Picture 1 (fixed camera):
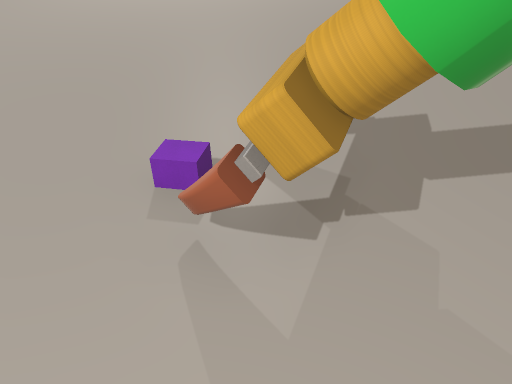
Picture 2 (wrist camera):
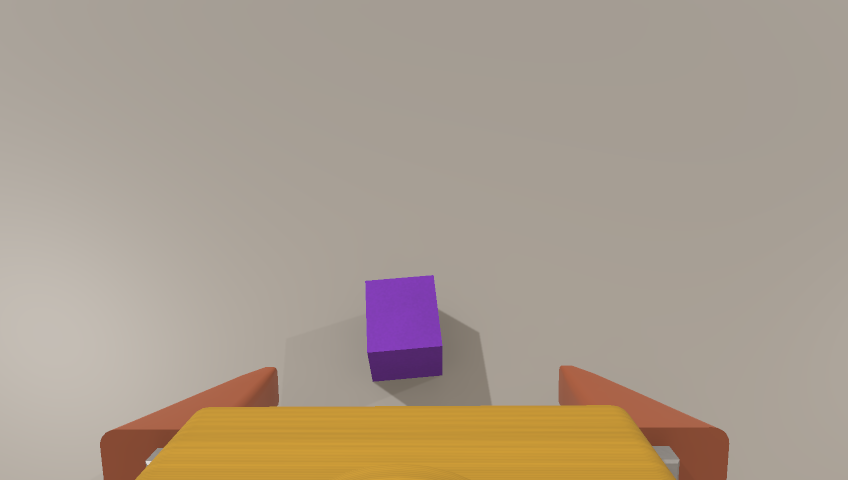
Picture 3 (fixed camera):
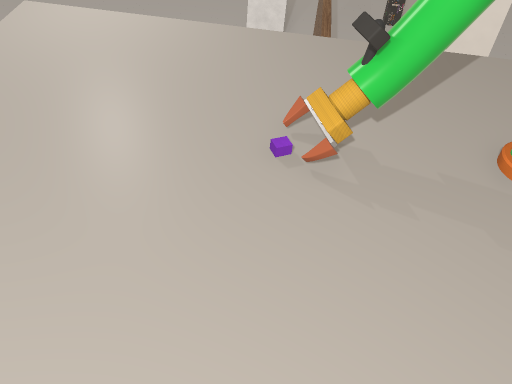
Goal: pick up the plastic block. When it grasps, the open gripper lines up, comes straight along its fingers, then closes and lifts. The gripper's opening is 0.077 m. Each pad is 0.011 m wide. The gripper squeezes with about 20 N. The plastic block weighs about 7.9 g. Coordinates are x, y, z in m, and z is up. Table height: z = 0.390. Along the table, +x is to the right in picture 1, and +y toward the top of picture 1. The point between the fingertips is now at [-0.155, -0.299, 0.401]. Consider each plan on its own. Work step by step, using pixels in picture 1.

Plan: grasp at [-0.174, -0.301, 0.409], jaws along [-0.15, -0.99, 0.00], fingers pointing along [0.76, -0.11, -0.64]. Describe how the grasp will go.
Open fingertips: [159, 194] and [200, 118]
Their height above the table: 0.019 m
Way in: clear.
The fingers overlap it by 0.004 m from their tips.
Width at the pads: 0.020 m
Once gripped, the pads press on it about 5° from head-on.
Weight: about 7.9 g
Center of mass: [182, 164]
The pads can hold that.
Answer: It's held firmly, and lifts cleanly.

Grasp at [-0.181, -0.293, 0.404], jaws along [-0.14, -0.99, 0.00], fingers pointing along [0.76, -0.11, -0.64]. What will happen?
Open fingertips: [148, 194] and [189, 120]
Their height above the table: 0.014 m
Way in: clear.
The fingers overlap it by 0.008 m from their tips.
Width at the pads: 0.021 m
Once gripped, the pads press on it head-on.
Weight: about 7.9 g
Center of mass: [182, 164]
The pads can hold that.
Answer: It's held firmly, and lifts cleanly.

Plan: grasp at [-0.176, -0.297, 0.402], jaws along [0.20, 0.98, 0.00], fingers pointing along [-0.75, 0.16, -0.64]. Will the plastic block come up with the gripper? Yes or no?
Open fingertips: [153, 201] and [202, 125]
Their height above the table: 0.012 m
Way in: clear.
The fingers overlap it by 0.013 m from their tips.
Width at the pads: 0.020 m
Once gripped, the pads press on it head-on.
Weight: about 7.9 g
Center of mass: [182, 164]
The pads can hold that.
Answer: Yes

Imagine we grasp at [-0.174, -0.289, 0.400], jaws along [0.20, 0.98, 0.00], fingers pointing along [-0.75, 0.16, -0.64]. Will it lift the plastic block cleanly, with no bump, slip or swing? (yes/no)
Open fingertips: [160, 194] and [206, 122]
Their height above the table: 0.010 m
Way in: clear.
The fingers overlap it by 0.014 m from their tips.
Width at the pads: 0.021 m
Once gripped, the pads press on it head-on.
Weight: about 7.9 g
Center of mass: [182, 164]
The pads can hold that.
Answer: yes

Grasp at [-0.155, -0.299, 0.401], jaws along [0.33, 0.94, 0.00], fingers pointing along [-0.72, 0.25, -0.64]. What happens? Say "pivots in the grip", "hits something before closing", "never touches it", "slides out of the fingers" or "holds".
Open fingertips: [188, 201] and [247, 127]
Their height above the table: 0.011 m
Way in: clear.
Between the pads: nothing. They close 0.004 m short of it.
Answer: never touches it
